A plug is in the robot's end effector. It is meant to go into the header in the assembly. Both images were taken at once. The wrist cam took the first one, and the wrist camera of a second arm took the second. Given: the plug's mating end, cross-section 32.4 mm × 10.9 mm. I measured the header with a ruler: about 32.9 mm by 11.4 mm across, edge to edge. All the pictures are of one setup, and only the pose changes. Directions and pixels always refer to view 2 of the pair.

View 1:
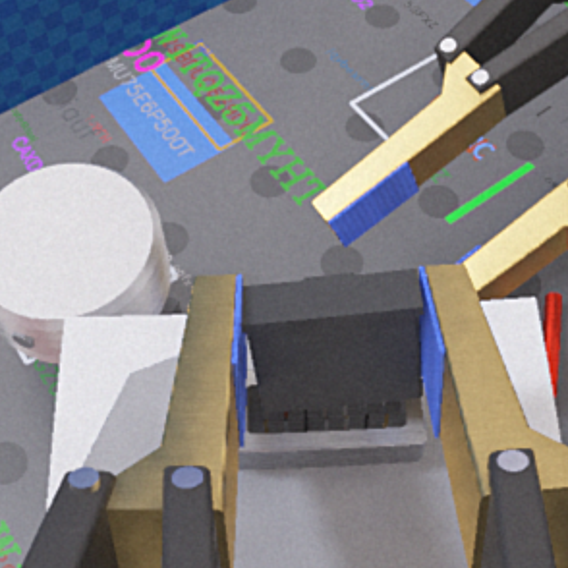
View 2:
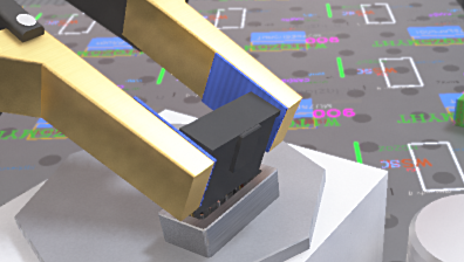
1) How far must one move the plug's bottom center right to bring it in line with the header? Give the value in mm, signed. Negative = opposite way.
0.8
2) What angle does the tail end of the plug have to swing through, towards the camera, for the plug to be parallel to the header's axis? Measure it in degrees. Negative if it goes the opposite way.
-9.7
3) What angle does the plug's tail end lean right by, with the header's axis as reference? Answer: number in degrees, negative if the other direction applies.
17.8
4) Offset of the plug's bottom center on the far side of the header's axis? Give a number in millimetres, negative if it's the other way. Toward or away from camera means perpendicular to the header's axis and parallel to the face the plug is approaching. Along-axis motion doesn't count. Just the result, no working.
-3.7
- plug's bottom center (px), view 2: [216, 183]

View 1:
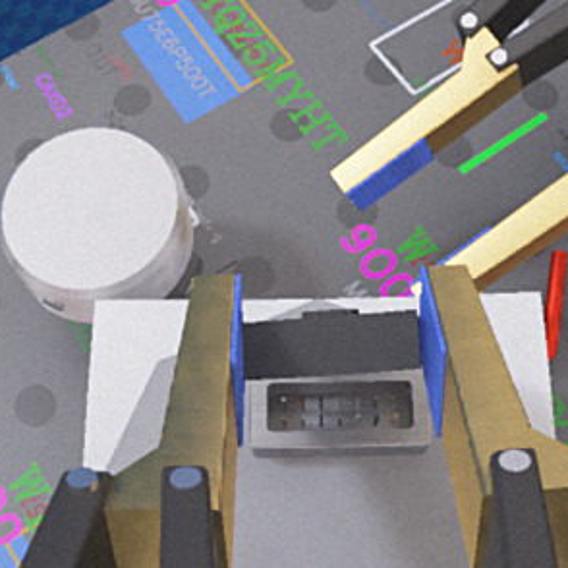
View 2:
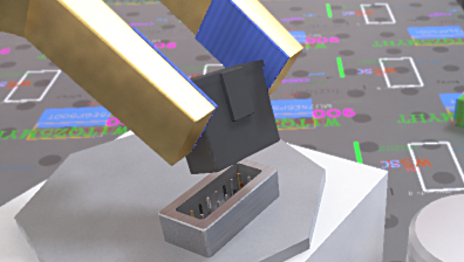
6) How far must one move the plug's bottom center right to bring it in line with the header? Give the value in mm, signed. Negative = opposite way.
-6.8
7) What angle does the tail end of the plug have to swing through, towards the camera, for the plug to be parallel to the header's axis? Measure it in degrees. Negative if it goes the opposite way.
19.4
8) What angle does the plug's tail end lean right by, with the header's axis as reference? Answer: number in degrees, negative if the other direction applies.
-8.3
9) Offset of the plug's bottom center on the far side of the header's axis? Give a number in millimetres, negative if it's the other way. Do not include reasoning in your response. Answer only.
-7.1
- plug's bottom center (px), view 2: [238, 156]

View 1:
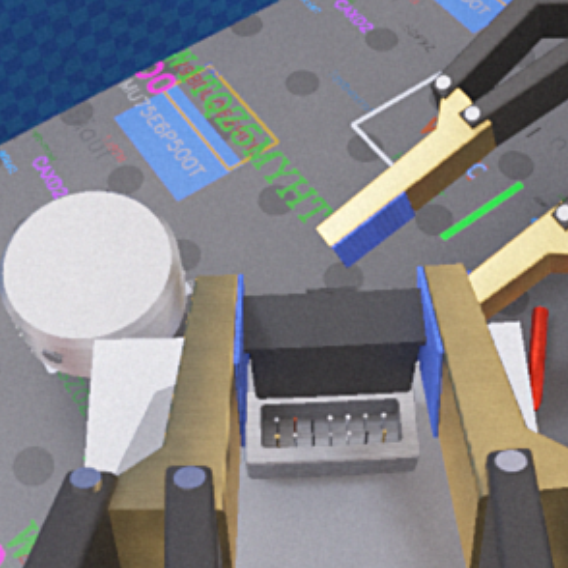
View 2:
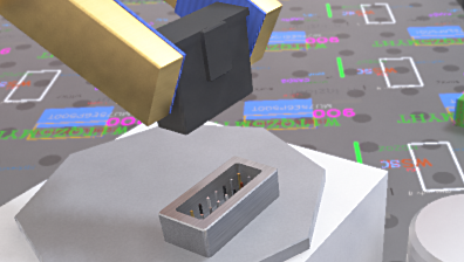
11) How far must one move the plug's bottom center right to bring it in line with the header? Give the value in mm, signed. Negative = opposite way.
0.0
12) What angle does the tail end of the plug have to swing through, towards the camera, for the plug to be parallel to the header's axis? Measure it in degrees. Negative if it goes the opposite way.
0.0
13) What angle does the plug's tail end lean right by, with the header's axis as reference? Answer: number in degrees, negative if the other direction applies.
0.0
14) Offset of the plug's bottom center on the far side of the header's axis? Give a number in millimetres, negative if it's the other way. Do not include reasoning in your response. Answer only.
0.0
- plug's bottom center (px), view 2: [208, 108]

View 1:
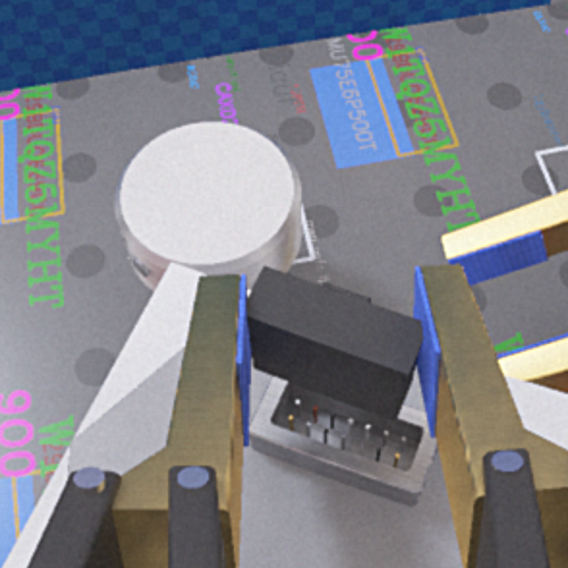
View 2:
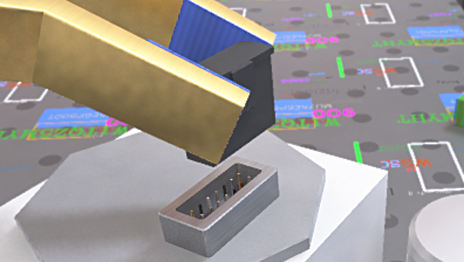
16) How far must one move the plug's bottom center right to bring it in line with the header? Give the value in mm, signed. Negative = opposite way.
-6.2
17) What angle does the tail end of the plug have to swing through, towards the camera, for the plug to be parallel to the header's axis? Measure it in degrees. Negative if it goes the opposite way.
0.0
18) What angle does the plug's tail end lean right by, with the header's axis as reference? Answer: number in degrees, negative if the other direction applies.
0.0
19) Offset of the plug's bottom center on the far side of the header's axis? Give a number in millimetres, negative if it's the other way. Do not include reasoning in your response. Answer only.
1.4
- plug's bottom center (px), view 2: [233, 140]

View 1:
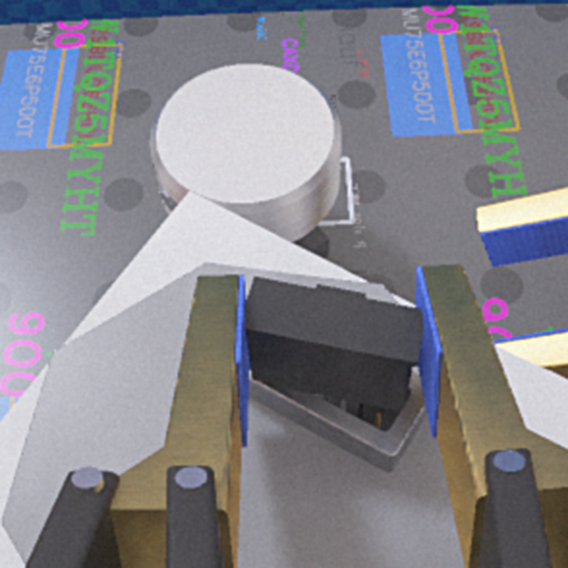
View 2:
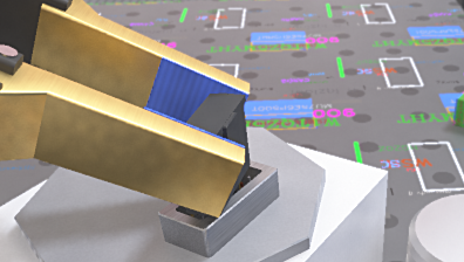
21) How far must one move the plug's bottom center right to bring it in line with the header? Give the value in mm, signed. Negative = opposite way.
-0.1
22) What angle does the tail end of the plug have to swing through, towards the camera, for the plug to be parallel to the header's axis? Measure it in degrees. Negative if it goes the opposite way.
0.0
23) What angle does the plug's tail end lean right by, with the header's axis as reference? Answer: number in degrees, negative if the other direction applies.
0.0
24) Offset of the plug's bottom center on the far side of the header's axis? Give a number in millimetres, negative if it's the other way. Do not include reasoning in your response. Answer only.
-0.1
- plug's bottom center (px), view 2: [220, 187]

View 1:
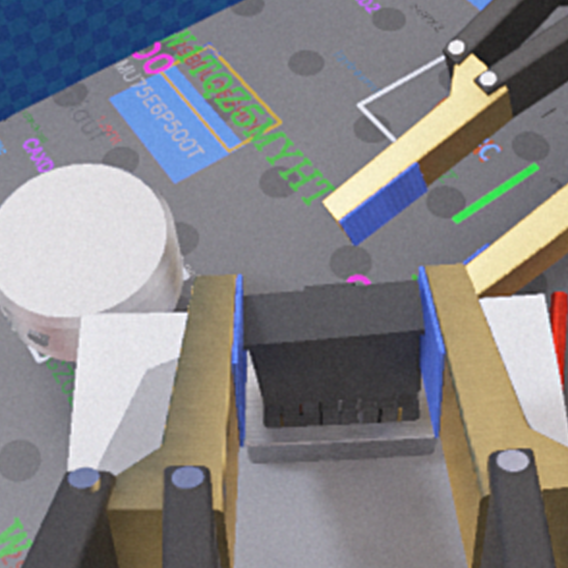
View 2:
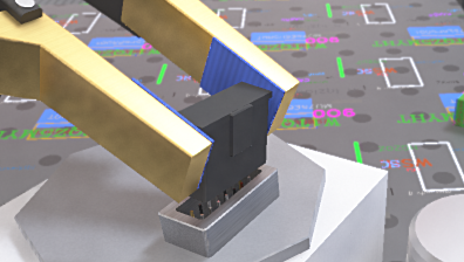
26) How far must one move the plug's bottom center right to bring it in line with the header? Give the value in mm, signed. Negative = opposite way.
-1.9
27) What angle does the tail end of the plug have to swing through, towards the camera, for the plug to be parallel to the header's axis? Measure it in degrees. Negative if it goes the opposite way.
0.6
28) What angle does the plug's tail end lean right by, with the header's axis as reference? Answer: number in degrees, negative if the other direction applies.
6.7
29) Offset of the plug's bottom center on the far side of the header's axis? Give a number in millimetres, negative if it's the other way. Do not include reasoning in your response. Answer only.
-1.8
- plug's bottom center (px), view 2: [224, 176]
